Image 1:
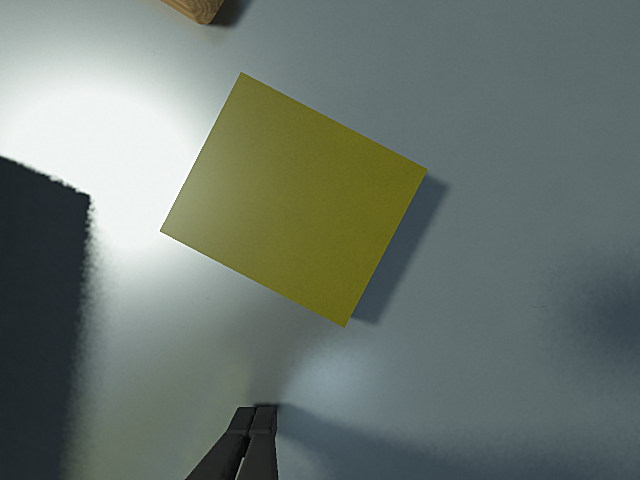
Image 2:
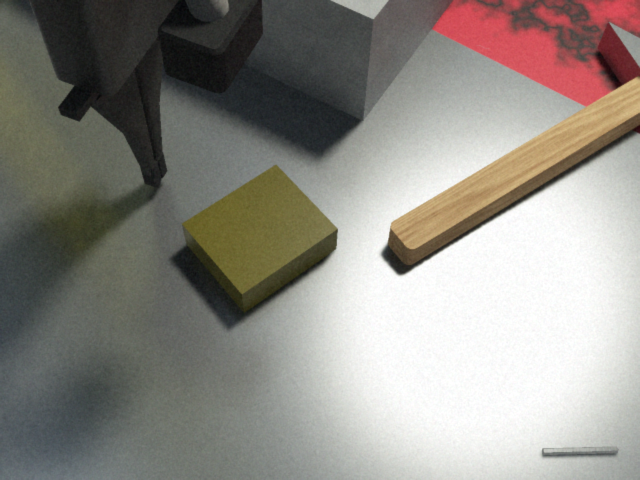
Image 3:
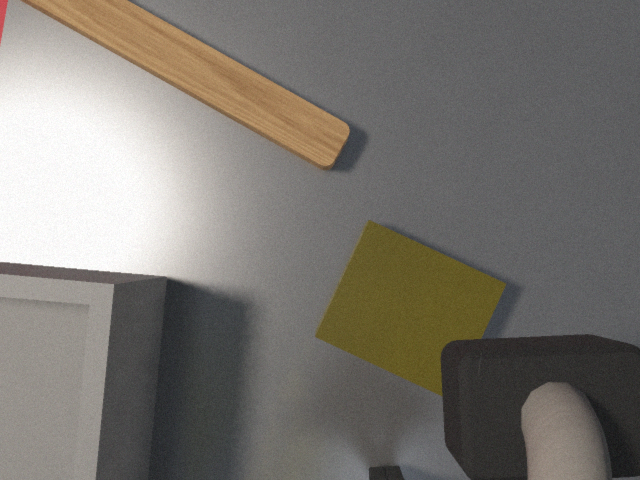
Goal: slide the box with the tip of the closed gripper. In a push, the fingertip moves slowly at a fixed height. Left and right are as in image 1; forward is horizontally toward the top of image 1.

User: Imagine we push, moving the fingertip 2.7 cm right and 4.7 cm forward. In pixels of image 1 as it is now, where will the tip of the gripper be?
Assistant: (342, 272)

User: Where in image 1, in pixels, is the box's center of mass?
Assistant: (295, 202)

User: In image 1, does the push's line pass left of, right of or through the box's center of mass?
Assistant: Right of it

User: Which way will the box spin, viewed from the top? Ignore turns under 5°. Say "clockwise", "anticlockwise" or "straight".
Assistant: anticlockwise
